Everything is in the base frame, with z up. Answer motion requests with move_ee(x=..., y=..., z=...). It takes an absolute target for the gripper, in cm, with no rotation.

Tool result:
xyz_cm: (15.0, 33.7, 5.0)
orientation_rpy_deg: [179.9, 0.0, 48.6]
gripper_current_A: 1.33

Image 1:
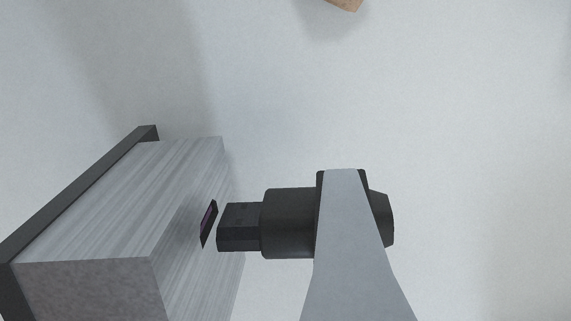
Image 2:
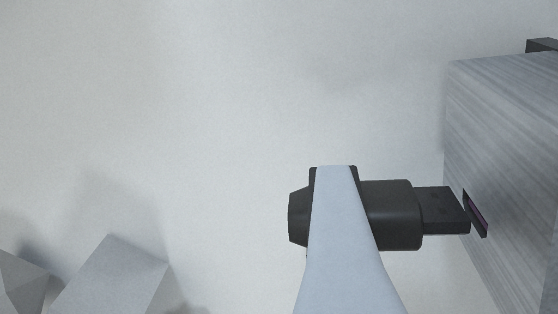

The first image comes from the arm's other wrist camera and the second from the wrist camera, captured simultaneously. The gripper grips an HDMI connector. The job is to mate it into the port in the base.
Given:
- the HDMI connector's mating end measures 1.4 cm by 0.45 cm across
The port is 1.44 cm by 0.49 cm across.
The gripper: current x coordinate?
15.0
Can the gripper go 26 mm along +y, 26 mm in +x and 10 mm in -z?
move_ee(x=17.6, y=36.3, z=4.0)
